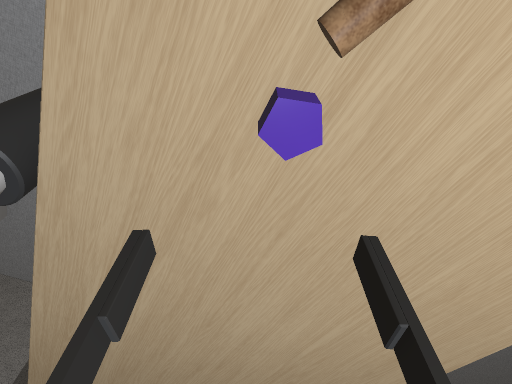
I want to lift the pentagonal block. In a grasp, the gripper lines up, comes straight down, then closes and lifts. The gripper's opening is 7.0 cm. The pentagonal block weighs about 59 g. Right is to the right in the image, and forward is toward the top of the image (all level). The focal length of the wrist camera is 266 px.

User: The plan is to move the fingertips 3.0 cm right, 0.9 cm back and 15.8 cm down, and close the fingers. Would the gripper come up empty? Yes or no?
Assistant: No

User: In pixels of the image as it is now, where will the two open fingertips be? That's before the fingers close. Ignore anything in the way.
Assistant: (253, 112) and (335, 115)

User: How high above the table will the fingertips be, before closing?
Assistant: 1.8 cm

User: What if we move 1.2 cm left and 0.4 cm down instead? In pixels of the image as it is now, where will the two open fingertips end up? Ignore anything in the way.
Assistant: (123, 233) and (319, 238)
